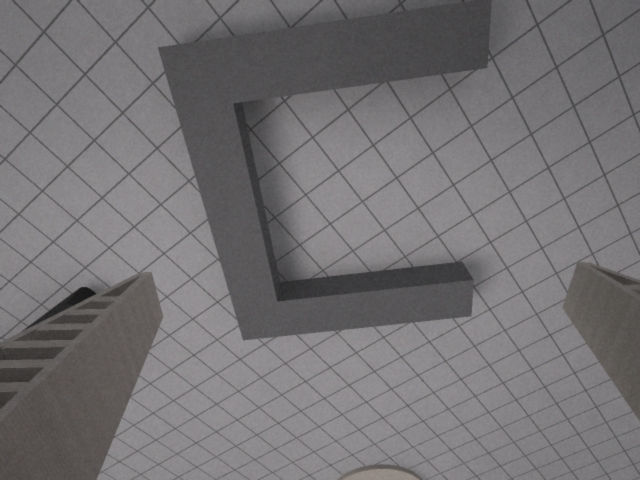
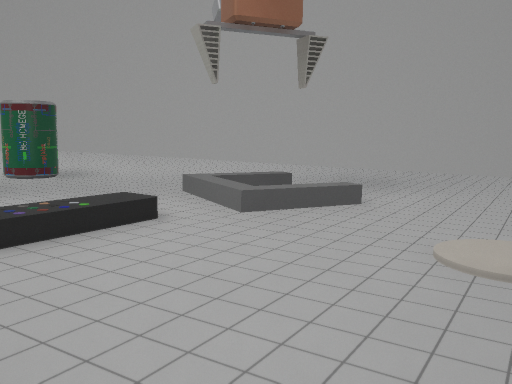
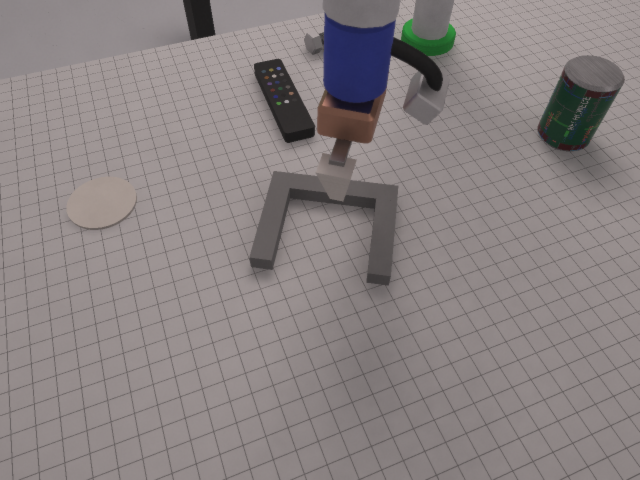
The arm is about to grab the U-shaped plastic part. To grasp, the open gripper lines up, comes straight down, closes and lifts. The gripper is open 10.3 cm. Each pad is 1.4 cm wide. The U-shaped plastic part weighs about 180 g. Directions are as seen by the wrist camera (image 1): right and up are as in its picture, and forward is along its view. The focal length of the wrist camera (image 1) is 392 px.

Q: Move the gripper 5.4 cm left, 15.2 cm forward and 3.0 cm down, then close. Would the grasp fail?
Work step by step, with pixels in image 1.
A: Open fingertips: (172, 308) and (333, 304)
Their height above the table: 0.2 cm
Way in: a finger hits the U-shaped plastic part at (334, 313).
Answer: Yes.
